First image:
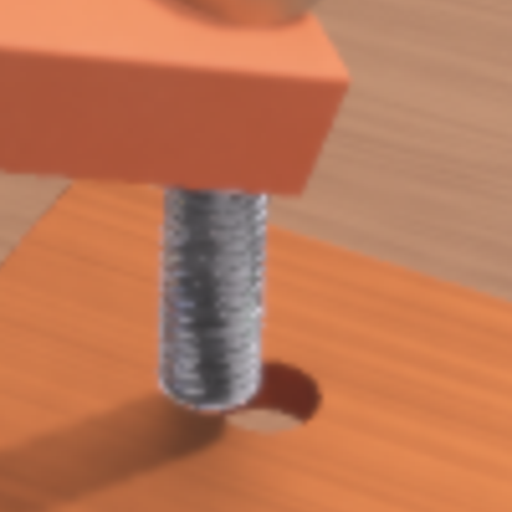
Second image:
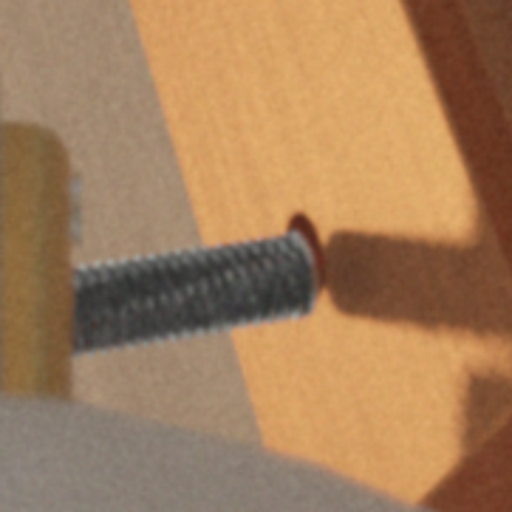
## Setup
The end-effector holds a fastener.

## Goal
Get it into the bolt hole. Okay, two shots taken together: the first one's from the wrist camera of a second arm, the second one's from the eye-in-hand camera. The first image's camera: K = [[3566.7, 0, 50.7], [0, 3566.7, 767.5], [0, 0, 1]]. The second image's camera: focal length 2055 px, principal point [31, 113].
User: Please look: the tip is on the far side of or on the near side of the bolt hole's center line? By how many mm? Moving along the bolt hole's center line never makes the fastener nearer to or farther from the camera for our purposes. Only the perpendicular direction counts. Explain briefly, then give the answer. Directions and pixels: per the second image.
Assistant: The second image: tip at [301, 274], bolt hole at [303, 258]
The first image: tip at [208, 383], bolt hole at [265, 395]
Let g be the gap along the axis, d the offset away from the second image's camera, and s the offset downward in the second image
s ≈ 1.4 mm
In the second image it looks 0.4 mm out along the axis: 0.91 g + 0.42 d = 0.4
In the first image it looks -4.5 mm across the axis (right is positive): 0.74 d - 0.67 s = -4.5
Solving: g = 2.7 mm, d = -4.8 mm
So: Near side, 4.8 mm
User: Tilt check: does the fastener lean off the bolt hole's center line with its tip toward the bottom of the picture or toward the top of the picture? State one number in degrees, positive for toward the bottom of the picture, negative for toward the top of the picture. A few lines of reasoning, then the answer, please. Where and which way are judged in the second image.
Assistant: Tip at [301, 274]
20 mm back along its center line: [88, 309]
If it were straight, that would be at [88, 299]
The difference has a component of 10.5 px toward the bottom of the picture
At about 11.76 px/mm, that's 10.5 / 11.76 = 0.9 mm
Its back end leans asin(0.9 / 20) = 3° that way, so its tip points toward the top of the picture
So: -3
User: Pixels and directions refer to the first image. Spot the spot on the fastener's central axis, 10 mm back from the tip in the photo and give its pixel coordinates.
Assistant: [212, 276]
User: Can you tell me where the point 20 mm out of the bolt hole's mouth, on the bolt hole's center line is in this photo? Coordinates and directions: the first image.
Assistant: [281, 187]
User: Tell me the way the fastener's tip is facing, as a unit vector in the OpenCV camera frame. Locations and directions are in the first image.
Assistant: [0.00, 0.73, 0.68]
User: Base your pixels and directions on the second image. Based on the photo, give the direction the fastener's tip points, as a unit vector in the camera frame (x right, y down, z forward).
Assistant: [0.95, -0.13, 0.29]
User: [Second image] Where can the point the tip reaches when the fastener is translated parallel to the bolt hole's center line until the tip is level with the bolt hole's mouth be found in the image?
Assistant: [328, 271]
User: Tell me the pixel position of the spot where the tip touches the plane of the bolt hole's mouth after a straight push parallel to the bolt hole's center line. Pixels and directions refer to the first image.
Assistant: [206, 409]
